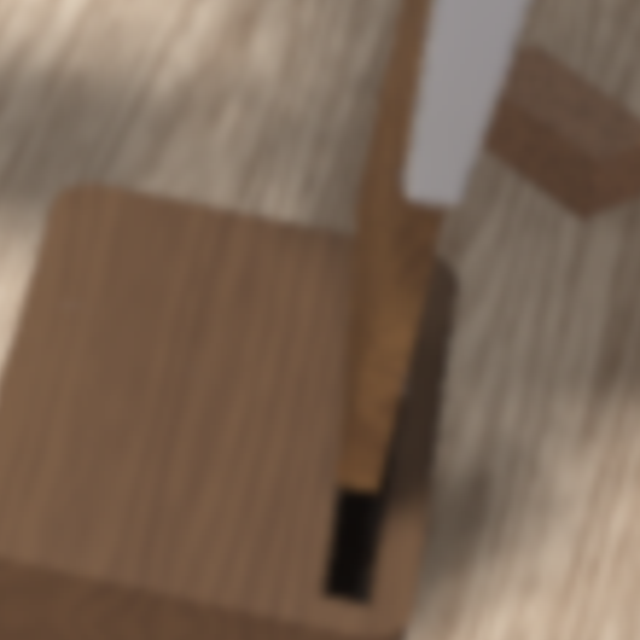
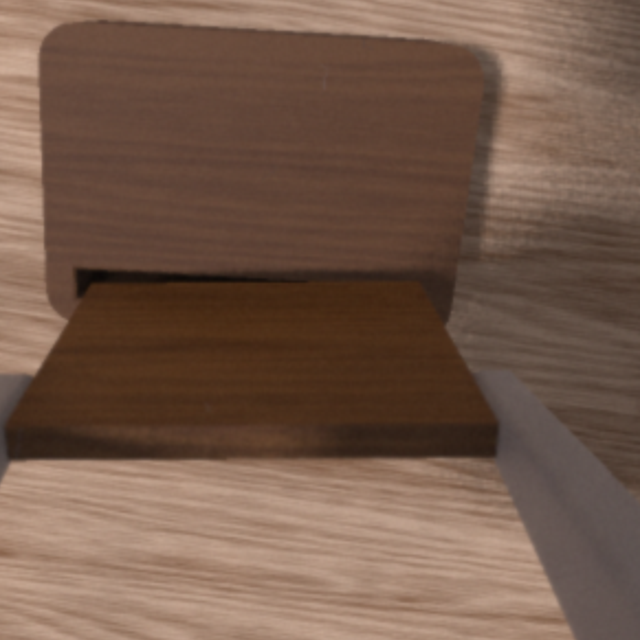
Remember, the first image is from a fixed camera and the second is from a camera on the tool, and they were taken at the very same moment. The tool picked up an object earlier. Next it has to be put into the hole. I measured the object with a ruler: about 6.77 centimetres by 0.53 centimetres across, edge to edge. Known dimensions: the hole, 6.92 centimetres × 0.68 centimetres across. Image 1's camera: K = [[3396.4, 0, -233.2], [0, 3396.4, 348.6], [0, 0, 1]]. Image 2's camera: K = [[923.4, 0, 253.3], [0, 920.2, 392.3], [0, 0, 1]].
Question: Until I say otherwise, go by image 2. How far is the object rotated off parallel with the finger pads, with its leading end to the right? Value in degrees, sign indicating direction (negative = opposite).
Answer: 0
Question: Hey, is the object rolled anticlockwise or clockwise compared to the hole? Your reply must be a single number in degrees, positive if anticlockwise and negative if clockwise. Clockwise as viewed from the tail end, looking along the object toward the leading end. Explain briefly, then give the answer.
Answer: Across its leading end, its midline runs from [92, 295] to [418, 293]
Matched to the hole, that would run from [92, 285] to [417, 303]
So it's rolled about 4° anticlockwise
=> 4
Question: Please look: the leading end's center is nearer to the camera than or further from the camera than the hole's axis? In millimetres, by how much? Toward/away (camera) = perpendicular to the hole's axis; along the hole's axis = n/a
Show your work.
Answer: Image 2: leading end at [254, 294], hole at [230, 292]
Image 1: leading end at [365, 337], hole at [371, 442]
Let g be the gap along the axis, d the offset away from image 2's camera, and s the offset to the right in image 2
s ≈ 5.3 mm
In image 2 it looks -0.1 mm out along the axis: 0.29 g + 0.96 d - 0.04 s = -0.1
In image 1 it looks 14.5 mm out along the axis: 0.78 g + 0.02 d + 0.63 s = 14.5
Solving: g = 14.4 mm, d = -4.2 mm
=> Nearer, 4.2 mm
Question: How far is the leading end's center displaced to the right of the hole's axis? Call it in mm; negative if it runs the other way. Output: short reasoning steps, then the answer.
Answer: Leading end at [254, 294], hole at [230, 292]
Gap along the axis ≈ 14.5 mm
Pushed straight in, it lands at [255, 275]
Its miss has a component of 23.8 px to the right
Scale that way ≈ 4.48 px/mm
Offset = 23.8 / 4.48 = 5.3 mm
=> 5.3
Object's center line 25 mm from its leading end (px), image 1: [399, 197]
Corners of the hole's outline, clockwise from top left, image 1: [372, 297], [416, 306], [370, 604], [321, 593]
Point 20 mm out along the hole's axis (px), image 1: [398, 335]
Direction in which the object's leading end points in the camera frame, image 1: [-0.07, 0.77, 0.63]
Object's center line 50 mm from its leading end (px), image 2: [252, 385]
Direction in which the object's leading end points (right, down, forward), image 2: [0.01, -0.39, 0.92]
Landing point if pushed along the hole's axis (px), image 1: [347, 414]
